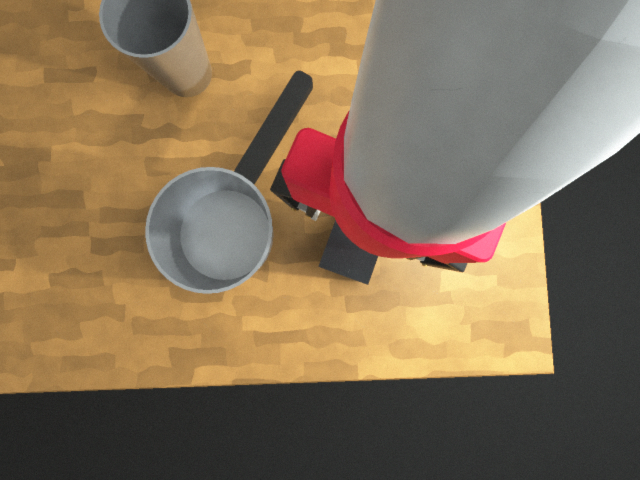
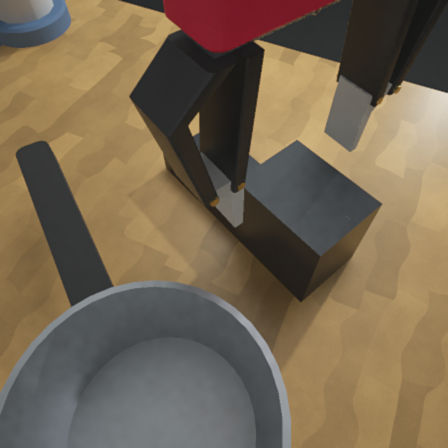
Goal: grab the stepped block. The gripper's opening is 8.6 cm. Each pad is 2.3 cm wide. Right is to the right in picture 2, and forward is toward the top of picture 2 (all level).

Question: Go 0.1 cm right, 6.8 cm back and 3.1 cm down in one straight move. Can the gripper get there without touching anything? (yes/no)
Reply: no
